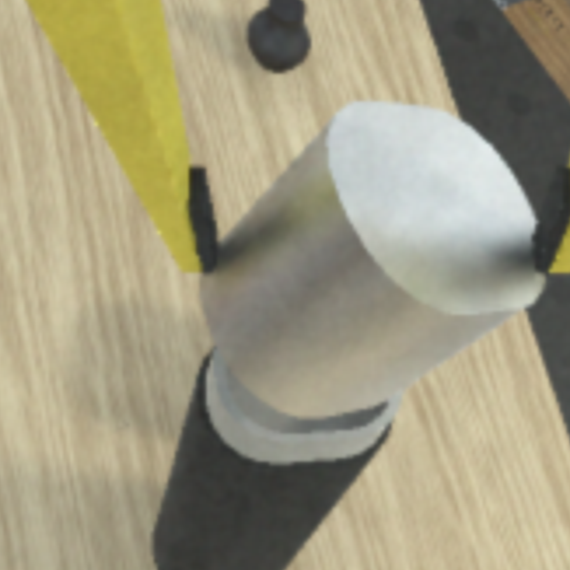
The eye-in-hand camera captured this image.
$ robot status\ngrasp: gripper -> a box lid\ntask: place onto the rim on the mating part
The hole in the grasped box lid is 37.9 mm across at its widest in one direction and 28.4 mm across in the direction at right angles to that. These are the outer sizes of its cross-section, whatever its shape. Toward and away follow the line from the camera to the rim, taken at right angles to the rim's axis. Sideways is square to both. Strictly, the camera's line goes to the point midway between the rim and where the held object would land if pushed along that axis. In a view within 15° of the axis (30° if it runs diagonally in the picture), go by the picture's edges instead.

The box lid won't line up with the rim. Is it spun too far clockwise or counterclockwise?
It's spun 16° too far counterclockwise.
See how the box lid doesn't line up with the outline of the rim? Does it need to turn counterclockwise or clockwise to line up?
clockwise
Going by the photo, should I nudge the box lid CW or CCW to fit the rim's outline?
Nudge it 16° CW.
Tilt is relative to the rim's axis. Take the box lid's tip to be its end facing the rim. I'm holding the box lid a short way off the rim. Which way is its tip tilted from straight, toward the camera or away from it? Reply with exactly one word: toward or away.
toward
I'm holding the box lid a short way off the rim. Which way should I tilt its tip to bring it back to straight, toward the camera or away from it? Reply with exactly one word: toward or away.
away
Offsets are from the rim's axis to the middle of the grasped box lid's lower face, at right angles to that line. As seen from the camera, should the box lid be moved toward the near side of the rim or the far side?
far
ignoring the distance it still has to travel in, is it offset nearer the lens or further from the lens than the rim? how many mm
nearer the lens, 3 mm
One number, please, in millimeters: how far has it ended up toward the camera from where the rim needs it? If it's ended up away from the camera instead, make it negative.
+3 mm
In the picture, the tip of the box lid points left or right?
left
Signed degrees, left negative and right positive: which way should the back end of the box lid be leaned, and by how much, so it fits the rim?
-18°
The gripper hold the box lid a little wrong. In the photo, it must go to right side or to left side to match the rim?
Right side
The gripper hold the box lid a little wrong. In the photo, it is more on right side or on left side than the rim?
Left side
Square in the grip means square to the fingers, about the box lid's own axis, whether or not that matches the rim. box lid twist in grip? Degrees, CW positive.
-30°
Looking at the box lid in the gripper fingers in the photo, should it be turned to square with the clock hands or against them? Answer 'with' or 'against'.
with
